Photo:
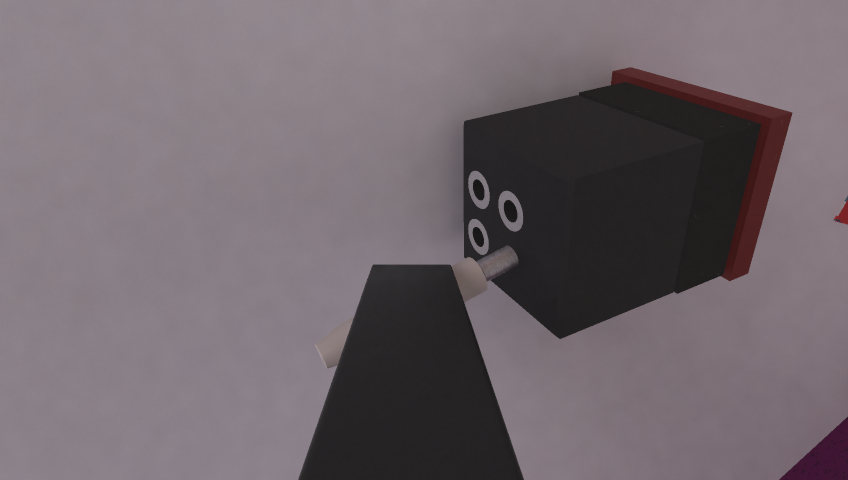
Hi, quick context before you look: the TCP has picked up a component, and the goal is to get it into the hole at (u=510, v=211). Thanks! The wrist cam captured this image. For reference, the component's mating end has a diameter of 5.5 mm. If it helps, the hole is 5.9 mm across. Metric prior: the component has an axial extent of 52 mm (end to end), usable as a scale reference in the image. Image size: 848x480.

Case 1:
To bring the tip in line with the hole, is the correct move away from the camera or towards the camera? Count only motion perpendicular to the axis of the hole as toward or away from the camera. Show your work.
Tip at (514, 254), hole at (510, 211)
Gap along the axis ≈ 3.9 mm
Pushed straight in, it lands at (527, 249)
Its miss has a component of 4.1 px towards the camera
Scale that way ≈ 2.19 px/mm
Offset = 4.1 / 2.19 = 1.9 mm
Answer: Away
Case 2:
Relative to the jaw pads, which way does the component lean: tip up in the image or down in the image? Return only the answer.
Up
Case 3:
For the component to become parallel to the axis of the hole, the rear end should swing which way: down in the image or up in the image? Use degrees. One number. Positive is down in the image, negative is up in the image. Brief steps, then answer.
Tip at (514, 254)
50 mm back along its center line: (328, 352)
If it were straight, that would be at (318, 319)
The difference has a component of 35.8 px down in the image
At about 4.68 px/mm, that's 35.8 / 4.68 = 7.6 mm
Its rear end leans asin(7.6 / 50) = 9° that way, so its tip points up in the image
Answer: -9
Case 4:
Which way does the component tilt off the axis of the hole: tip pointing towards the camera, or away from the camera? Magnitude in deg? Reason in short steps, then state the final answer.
If it were straight, the component would be seen about 59° from end-on
It's seen about 66° from end-on
Its rear end leans 66 - 59 = 7° away from the camera, so its tip points towards the camera
Answer: Towards, 7°
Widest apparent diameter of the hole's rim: 24 px
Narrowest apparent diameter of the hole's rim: 13 px
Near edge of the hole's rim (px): (516, 208)
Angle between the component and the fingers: 63°
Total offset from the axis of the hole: 10.5 mm
